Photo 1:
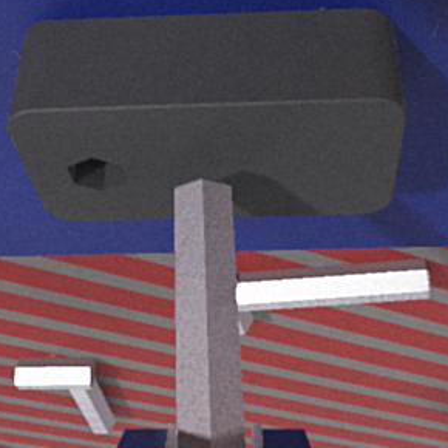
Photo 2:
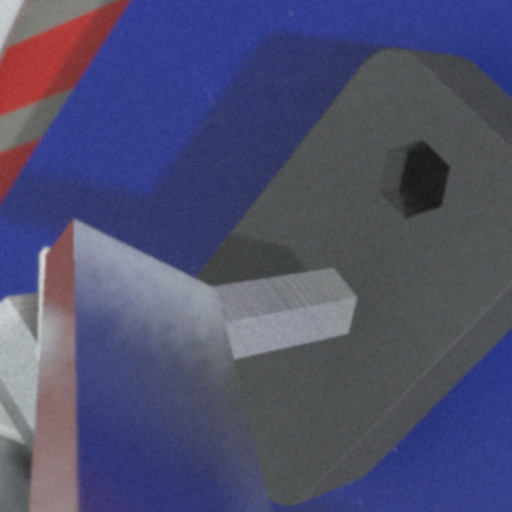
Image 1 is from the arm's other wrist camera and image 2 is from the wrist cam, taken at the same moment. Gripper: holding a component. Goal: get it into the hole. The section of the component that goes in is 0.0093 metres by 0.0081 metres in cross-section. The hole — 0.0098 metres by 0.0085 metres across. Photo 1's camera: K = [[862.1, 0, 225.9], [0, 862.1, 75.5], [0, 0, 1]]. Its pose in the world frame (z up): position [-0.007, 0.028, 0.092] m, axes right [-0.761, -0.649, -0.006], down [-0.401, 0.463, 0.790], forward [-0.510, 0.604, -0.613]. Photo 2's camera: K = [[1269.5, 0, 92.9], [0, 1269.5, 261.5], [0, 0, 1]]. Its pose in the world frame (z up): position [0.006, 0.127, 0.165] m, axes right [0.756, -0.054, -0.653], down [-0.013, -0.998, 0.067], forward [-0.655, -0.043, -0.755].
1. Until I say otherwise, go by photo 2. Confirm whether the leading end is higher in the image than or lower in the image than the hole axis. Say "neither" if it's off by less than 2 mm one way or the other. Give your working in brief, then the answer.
Leading end at (327, 303), hole at (413, 179)
Gap along the axis ≈ 5.8 mm
Pushed straight in, it lands at (351, 299)
Its miss has a component of 112.4 px toward the bottom of the picture
Scale that way ≈ 8.14 px/mm
Offset = 112.4 / 8.14 = 13.8 mm
So: lower
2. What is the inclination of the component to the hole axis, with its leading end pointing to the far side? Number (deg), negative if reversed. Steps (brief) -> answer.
Leading end at (327, 303)
50 mm back along its center line: (28, 360)
If it were straight, that would be at (49, 353)
The difference has a component of 21.7 px to the far side
At about 7.76 px/mm, that's 21.7 / 7.76 = 2.8 mm
Its back end leans asin(2.8 / 50) = 3° that way, so its leading end points to the near side
So: -3
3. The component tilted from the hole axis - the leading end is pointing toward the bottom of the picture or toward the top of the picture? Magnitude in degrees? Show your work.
Leading end at (327, 303)
50 mm back along its center line: (28, 360)
If it were straight, that would be at (49, 353)
The difference has a component of 5.5 px toward the bottom of the picture
At about 10.76 px/mm, that's 5.5 / 10.76 = 0.5 mm
Its back end leans asin(0.5 / 50) = 1° that way, so its leading end points toward the top of the picture
So: 1° up
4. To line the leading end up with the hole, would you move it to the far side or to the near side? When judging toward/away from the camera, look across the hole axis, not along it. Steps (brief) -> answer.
Photo 2: leading end at (327, 303), hole at (413, 179)
Photo 1: leading end at (203, 191), hole at (97, 174)
Let g be the gap along the axis, d the offset away from photo 2's camera, and s the offset downward in photo 2
s ≈ 13.8 mm
In photo 2 it looks 10.5 mm out along the axis: 0.45 g + 0.89 d - 0.09 s = 10.5
In photo 1 it looks 0.9 mm out along the axis: 0.86 g + 0.22 d - 0.46 s = 0.9
Solving: g = 5.8 mm, d = 10.3 mm
So: near side
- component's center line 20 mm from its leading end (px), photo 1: (207, 326)
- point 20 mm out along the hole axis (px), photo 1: (83, 298)
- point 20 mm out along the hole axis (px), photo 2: (328, 182)
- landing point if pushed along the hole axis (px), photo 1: (204, 157)
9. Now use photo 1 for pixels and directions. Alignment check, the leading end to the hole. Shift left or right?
left
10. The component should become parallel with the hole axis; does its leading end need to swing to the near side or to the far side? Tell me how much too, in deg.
1° to the far side
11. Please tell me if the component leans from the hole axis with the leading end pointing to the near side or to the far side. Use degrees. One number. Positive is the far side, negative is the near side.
-1
